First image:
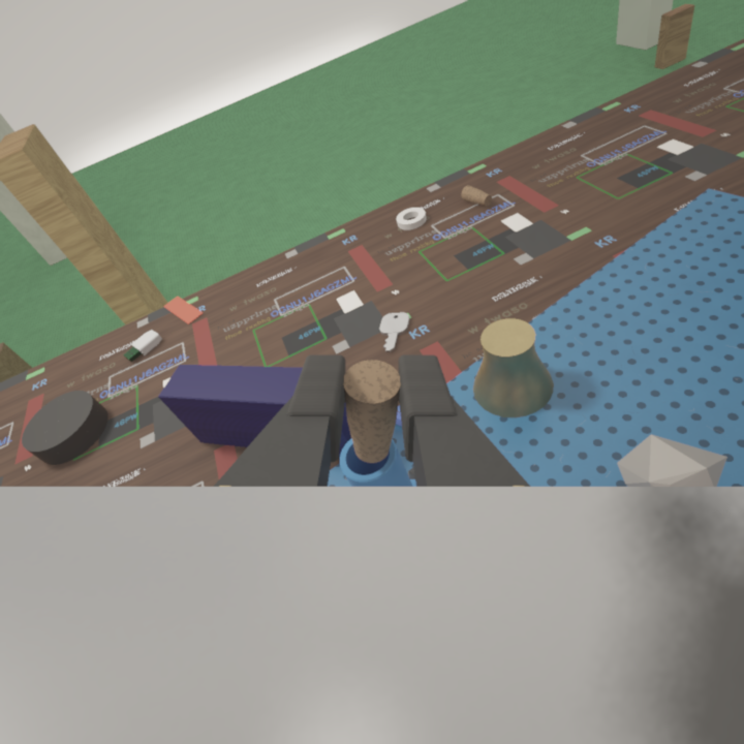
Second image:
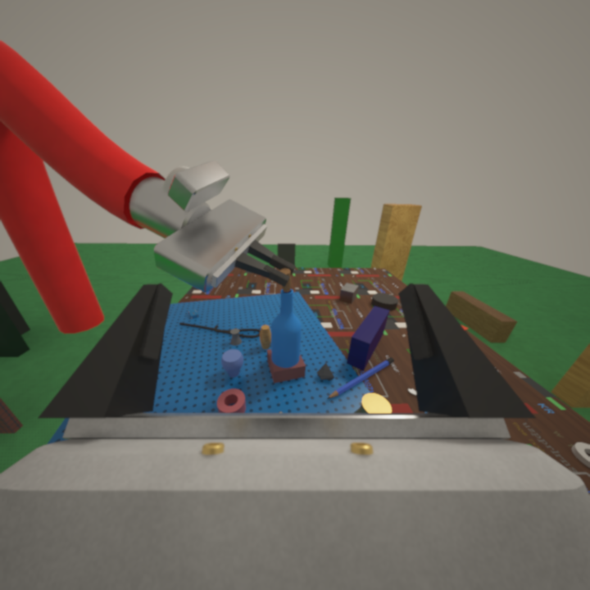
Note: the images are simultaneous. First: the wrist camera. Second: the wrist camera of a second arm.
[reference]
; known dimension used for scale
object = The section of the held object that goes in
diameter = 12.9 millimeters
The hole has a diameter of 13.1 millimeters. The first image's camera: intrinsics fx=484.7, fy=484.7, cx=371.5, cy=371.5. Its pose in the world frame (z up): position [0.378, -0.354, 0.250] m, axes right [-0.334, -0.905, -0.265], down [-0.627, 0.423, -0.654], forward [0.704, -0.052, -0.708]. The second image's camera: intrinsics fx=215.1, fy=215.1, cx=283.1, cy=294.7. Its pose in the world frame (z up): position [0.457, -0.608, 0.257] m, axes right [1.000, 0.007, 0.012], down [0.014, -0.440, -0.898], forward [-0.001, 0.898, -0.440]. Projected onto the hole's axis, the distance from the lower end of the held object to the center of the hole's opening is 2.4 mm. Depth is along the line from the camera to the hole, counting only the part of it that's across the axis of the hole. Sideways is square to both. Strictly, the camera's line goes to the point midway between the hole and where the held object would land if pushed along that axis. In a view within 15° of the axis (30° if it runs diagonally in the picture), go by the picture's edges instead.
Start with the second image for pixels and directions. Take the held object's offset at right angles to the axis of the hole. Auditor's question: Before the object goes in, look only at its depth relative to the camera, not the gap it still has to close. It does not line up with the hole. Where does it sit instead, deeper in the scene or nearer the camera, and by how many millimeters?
Nearer the camera, 2.0 mm

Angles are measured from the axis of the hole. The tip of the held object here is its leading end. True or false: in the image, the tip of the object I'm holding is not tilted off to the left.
True

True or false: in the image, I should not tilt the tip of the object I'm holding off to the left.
False

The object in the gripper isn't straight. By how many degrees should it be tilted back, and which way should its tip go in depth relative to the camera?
14°, tip toward the camera

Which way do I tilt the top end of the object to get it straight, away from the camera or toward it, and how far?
Away from the camera, 14 degrees
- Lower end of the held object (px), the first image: (371, 447)
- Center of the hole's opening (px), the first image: (367, 454)
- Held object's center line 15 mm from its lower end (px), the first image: (371, 416)
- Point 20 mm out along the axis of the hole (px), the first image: (346, 413)
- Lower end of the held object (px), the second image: (286, 289)
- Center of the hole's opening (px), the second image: (286, 290)
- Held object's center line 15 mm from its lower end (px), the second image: (285, 280)
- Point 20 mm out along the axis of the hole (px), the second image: (287, 276)
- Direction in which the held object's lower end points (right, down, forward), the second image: [0.10, 0.76, 0.64]
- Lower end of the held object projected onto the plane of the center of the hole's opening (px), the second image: (286, 291)
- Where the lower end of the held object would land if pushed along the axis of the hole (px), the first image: (374, 452)
